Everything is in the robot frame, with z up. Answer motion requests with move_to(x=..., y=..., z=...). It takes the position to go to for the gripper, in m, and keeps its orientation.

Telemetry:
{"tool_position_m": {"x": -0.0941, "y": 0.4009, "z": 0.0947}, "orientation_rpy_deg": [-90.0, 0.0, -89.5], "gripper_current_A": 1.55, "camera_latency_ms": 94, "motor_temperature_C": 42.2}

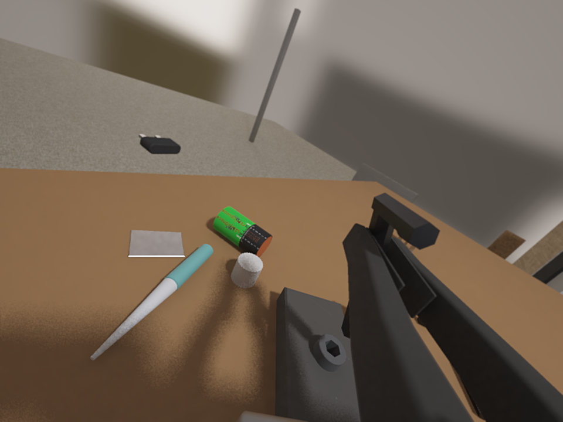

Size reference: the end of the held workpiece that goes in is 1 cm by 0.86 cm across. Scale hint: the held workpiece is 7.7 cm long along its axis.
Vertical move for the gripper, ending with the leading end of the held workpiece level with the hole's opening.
move_to(x=-0.0941, y=0.4009, z=0.0752)
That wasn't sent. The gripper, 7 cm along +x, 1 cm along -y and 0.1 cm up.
move_to(x=-0.0241, y=0.3909, z=0.0957)
